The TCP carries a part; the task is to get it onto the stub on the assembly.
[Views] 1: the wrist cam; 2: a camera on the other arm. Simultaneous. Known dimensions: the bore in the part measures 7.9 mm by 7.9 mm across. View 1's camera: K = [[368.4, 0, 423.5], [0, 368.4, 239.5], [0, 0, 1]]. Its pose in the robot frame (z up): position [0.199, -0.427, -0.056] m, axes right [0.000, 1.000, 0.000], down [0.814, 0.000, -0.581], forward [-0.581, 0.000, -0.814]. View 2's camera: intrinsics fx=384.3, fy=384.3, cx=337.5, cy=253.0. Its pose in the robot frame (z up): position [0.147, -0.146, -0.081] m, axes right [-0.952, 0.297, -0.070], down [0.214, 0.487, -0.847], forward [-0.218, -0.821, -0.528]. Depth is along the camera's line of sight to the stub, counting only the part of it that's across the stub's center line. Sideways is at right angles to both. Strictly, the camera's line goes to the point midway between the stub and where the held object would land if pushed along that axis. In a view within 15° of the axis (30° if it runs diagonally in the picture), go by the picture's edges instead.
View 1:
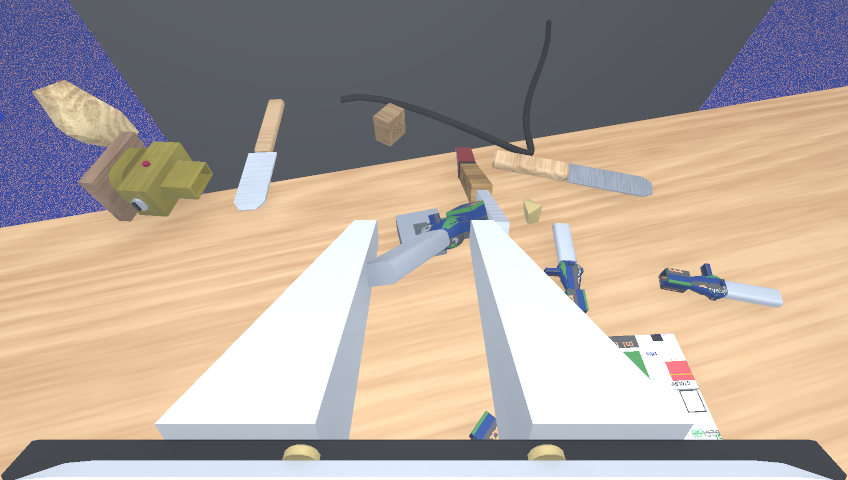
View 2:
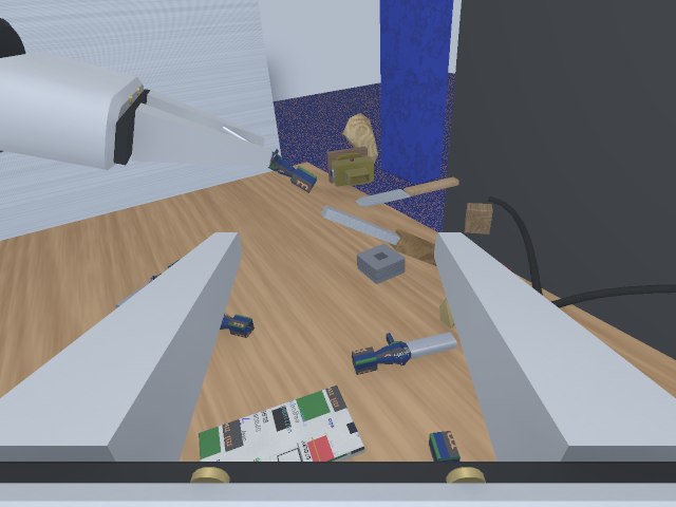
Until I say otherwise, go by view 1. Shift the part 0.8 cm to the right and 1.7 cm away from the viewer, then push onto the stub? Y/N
No. Swing the part's rear end 24° to the right and 17° away from the viewer, pivoting on its leading end. Twist it 19° clockwise, as seen from its rear end. Then make that move, and slide it straight on.

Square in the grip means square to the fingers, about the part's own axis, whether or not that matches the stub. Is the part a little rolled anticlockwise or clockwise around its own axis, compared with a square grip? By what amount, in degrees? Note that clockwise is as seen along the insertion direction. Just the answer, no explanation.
19° anticlockwise

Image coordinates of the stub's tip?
(501, 229)

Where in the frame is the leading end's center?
(474, 215)

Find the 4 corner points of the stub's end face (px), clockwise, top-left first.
(494, 222), (509, 222), (508, 236), (493, 236)

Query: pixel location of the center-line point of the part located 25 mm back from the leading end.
(451, 229)

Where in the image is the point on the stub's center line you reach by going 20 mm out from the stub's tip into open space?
(510, 244)

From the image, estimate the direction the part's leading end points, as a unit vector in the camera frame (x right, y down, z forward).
[0.49, -0.28, 0.82]

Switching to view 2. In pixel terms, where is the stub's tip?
(324, 211)

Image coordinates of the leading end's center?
(312, 185)

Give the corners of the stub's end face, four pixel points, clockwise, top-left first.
(325, 204), (328, 208), (323, 217), (321, 213)

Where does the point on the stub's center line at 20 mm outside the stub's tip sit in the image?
(300, 201)

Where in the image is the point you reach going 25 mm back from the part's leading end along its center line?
(283, 167)

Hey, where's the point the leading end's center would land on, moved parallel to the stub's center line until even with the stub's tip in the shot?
(325, 190)

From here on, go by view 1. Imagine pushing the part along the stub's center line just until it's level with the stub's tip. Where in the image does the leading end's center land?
(471, 208)

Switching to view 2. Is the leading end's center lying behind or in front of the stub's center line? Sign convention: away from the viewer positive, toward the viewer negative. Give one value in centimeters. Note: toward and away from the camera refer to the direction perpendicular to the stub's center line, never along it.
+1.2

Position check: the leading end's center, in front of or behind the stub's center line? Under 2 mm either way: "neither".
behind
